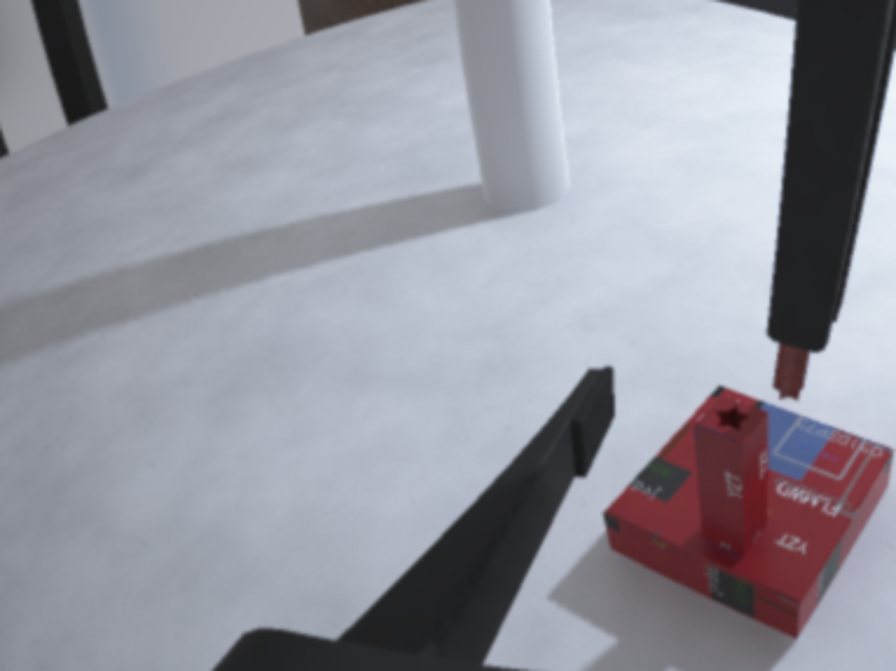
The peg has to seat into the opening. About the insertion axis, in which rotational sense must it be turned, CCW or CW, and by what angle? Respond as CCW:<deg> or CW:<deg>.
CW:12
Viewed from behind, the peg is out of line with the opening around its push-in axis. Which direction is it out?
Counterclockwise
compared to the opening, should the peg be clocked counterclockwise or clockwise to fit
clockwise
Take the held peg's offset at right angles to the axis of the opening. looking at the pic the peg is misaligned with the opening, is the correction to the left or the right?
to the left
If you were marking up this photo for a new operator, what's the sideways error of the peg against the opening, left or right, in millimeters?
Right, 14 mm
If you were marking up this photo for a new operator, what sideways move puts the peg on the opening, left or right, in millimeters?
Left, 14 mm
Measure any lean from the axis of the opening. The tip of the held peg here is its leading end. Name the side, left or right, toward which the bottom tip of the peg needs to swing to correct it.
right
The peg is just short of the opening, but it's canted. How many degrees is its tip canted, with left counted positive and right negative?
+6°
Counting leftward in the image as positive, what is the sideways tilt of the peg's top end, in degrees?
-6°
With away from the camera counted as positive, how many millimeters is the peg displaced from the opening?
9 mm
